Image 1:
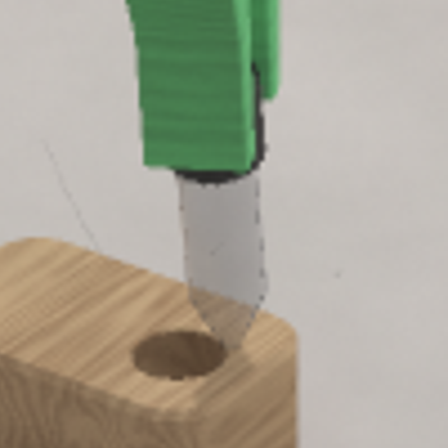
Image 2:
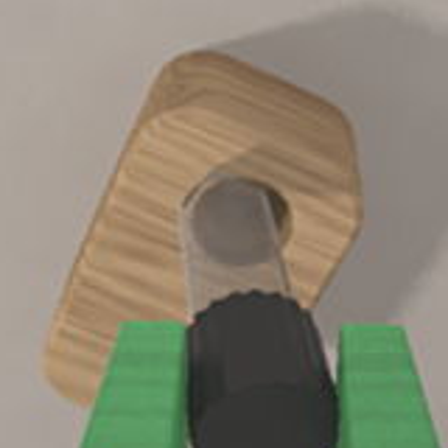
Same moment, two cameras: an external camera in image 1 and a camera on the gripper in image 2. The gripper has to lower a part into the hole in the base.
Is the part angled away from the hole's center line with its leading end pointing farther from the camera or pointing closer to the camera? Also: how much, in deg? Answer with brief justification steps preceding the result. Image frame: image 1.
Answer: If it were straight, the part would be seen about 58° from end-on
It's seen about 50° from end-on
Its tail end leans 58 - 50 = 8° closer to the camera, so its leading end points farther from the camera
So: 8° farther

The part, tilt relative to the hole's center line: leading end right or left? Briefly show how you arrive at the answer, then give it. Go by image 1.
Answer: Leading end at [232, 343]
30 mm back along its center line: [219, 195]
If it were straight, that would be at [232, 178]
The difference has a component of 13.5 px left
At about 6.53 px/mm, that's 13.5 / 6.53 = 2.1 mm
Its tail end leans asin(2.1 / 30) = 4° that way, so its leading end points right
So: Right
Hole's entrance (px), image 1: [178, 353]
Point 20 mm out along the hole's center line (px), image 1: [178, 244]
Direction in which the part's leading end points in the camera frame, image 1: [-0.03, 0.83, 0.55]
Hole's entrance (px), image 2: [242, 224]
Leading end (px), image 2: [217, 177]
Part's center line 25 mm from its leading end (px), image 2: [236, 278]
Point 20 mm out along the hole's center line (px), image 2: [235, 301]
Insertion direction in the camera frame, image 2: [0.04, -0.52, 0.86]
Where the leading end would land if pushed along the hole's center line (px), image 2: [217, 175]
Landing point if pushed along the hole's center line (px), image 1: [232, 345]

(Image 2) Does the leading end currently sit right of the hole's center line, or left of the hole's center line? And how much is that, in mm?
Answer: 4.4 mm left

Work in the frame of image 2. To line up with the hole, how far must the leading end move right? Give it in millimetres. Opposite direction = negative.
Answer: 4.4
